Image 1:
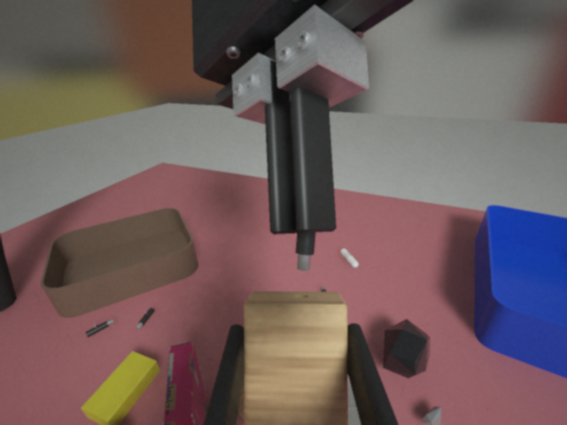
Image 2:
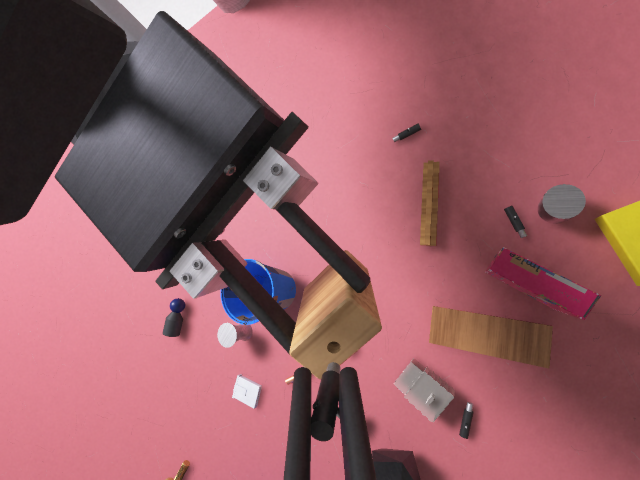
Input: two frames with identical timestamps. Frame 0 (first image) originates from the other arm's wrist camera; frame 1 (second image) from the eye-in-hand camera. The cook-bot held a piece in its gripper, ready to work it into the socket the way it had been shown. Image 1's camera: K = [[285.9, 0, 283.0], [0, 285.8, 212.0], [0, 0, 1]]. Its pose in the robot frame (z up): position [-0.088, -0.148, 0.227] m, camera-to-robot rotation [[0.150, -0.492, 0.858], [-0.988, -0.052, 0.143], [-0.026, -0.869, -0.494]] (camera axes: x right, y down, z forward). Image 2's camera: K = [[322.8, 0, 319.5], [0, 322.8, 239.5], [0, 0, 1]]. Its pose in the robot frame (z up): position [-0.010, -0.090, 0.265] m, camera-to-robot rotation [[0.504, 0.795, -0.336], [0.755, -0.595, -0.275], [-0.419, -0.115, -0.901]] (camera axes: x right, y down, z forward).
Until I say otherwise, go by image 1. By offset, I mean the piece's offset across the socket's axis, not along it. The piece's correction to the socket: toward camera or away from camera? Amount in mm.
Toward camera, 1.3 mm.

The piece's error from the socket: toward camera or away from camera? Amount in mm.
Away from camera, 1.3 mm.

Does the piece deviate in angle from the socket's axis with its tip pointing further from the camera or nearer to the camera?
Further

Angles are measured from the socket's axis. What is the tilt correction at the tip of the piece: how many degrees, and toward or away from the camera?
5° toward the camera

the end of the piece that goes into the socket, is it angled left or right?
left

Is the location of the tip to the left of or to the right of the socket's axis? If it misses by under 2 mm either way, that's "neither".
neither

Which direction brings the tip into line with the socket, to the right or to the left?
Left
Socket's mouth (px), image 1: (300, 296)
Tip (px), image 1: (303, 269)
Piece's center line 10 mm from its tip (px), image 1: (305, 241)
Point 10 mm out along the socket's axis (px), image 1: (300, 267)
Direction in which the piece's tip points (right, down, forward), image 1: [-0.08, 1.00, 0.06]
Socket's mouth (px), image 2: (333, 347)
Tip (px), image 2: (334, 367)
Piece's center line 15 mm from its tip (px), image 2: (327, 400)
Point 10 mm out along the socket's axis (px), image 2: (333, 365)
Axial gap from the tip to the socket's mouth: 9.2 mm
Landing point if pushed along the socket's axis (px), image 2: (334, 351)
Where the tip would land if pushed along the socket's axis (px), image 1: (303, 295)

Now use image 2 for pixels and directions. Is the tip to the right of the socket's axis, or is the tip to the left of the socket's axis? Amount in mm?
0.2 mm right
